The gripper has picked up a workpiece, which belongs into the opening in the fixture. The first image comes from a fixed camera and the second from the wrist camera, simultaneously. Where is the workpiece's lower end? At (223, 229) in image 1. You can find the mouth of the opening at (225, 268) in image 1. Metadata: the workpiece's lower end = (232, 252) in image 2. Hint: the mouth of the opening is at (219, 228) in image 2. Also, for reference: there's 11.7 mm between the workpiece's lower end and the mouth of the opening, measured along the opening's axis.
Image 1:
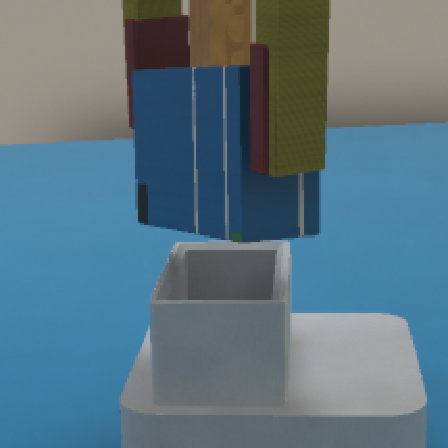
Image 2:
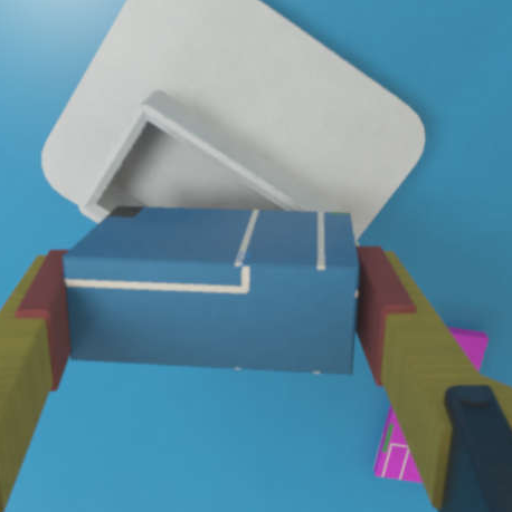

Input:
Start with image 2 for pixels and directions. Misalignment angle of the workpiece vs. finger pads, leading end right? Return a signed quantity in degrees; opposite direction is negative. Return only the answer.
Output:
8
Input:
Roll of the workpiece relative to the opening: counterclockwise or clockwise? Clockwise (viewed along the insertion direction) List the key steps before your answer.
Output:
Across its leading end, its midline runs from (122, 248) to (345, 256)
Matched to the opening, that would run from (137, 189) to (324, 314)
So it's rolled about 34° counterclockwise
=> counterclockwise
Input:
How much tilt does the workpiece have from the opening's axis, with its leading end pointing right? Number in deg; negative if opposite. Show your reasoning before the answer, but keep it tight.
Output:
Leading end at (232, 252)
30 mm back along its center line: (216, 294)
If it were straight, that would be at (227, 300)
The difference has a component of 12.3 px left
At about 4.72 px/mm, that's 12.3 / 4.72 = 2.6 mm
Its back end leans asin(2.6 / 30) = 5° that way, so its leading end points right
=> 5
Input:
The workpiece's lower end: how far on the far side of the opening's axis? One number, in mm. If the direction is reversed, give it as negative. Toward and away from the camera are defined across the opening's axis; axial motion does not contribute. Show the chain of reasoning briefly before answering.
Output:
Image 2: leading end at (232, 252), opening at (219, 228)
Image 1: leading end at (223, 229), opening at (225, 268)
Let g be the gap along the axis, d the offset away from image 2's camera, and s the offset to the right in image 2
s ≈ 3.9 mm
In image 2 it looks 5.5 mm out along the axis: 0.32 g + 0.95 d - 0.03 s = 5.5
In image 1 it looks 10.4 mm out along the axis: 0.97 g - 0.09 d - 0.22 s = 10.4
Solving: g = 11.8 mm, d = 1.9 mm
=> 1.9
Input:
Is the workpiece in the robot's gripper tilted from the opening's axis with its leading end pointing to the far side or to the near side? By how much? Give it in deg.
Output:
far side, 2°
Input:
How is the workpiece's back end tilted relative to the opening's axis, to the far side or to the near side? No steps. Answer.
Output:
near side
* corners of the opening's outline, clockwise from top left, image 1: (186, 243), (277, 242), (271, 297), (164, 298)
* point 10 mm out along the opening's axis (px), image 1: (224, 232)
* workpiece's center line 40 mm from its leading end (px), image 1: (220, 75)
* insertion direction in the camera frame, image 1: [0.04, 0.95, 0.30]
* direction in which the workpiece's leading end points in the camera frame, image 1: [0.04, 0.98, 0.21]
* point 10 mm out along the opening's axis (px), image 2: (218, 240)
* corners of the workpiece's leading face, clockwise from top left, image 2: (120, 207), (348, 214), (343, 297), (124, 287)
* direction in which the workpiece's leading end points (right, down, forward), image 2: [0.11, -0.32, 0.94]
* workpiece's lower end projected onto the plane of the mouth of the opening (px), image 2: (233, 237)
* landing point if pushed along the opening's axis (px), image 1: (224, 272)
